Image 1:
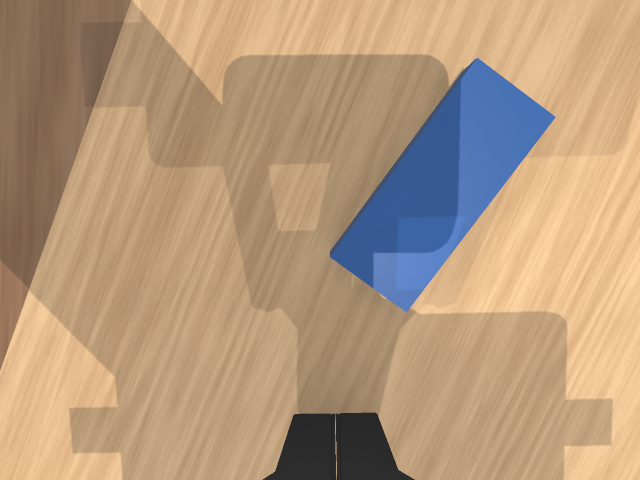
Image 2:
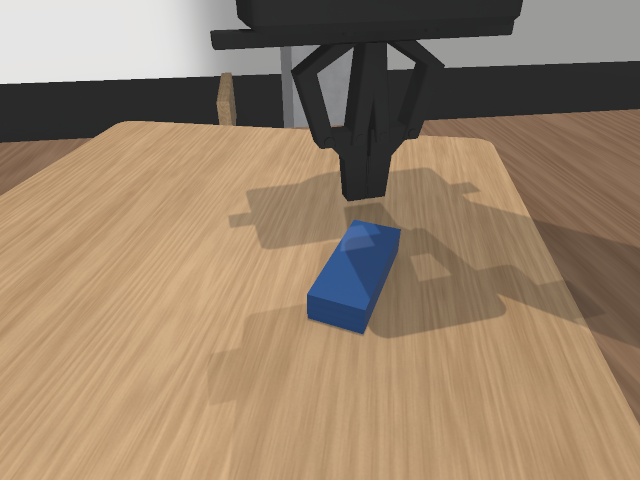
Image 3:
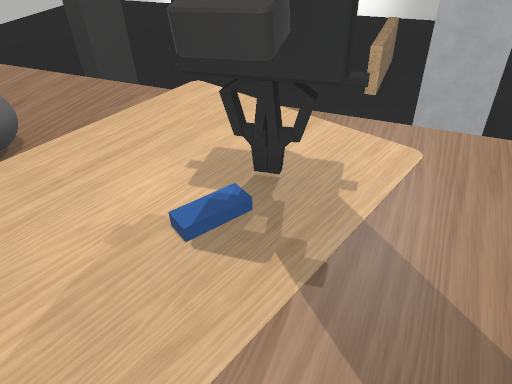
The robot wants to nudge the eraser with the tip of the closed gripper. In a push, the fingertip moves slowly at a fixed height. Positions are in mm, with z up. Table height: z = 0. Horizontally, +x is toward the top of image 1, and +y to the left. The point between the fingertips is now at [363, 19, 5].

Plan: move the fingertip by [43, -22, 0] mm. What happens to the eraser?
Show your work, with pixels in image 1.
The push goes from [335, 431] to [429, 258].
In image 1, it goes mostly up.
The center of mass is at [434, 188].
The push's line passes right of the center of mass.
Pushing up, right of the center of mass, turns it counterclockwise.
Answer: It slides, and turns counterclockwise by about 10° (seen from above).

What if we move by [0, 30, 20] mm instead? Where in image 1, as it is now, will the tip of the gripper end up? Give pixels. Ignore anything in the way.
[188, 479]
